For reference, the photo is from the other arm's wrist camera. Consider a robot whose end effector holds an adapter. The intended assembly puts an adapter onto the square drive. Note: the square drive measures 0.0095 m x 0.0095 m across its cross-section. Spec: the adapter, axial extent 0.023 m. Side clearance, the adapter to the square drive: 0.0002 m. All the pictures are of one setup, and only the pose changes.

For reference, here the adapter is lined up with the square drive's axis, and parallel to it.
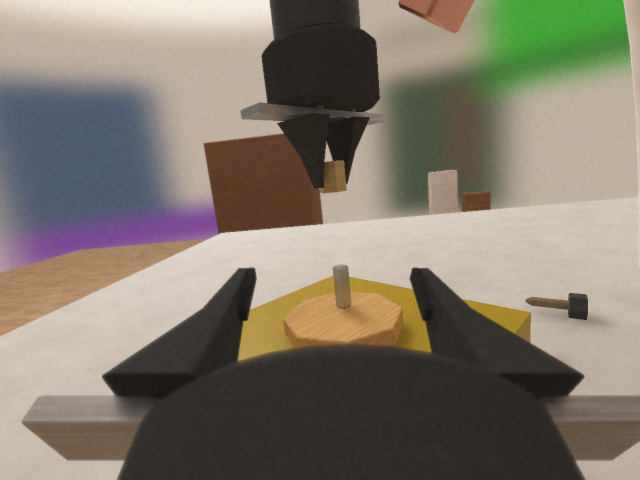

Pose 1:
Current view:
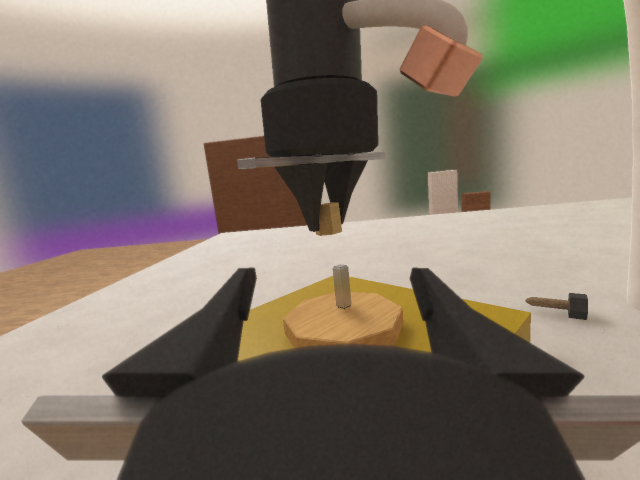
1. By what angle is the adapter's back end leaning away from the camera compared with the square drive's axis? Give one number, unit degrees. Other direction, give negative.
2
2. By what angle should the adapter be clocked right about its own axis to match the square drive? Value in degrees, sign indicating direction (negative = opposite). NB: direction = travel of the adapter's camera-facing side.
-3

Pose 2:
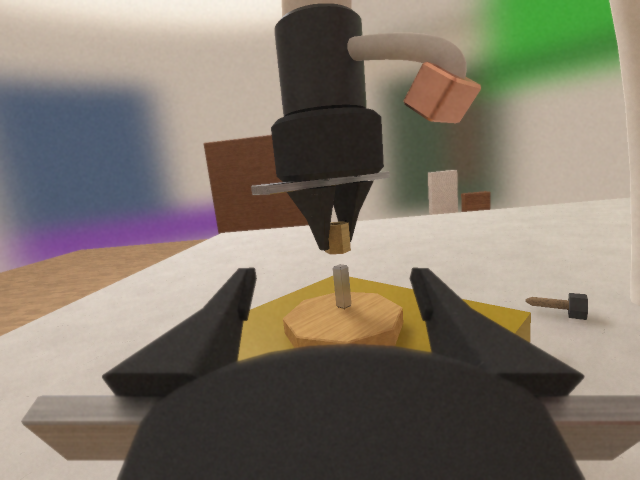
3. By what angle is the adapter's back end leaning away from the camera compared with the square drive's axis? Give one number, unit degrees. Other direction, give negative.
0
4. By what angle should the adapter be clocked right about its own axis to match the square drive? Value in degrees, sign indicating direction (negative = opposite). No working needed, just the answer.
-8

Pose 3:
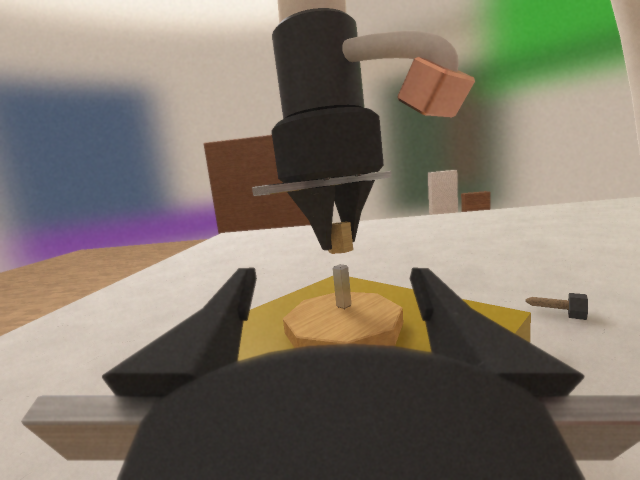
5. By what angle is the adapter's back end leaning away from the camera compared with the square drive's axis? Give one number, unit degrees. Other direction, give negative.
4
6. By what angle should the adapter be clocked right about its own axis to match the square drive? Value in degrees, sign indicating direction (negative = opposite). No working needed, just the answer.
2
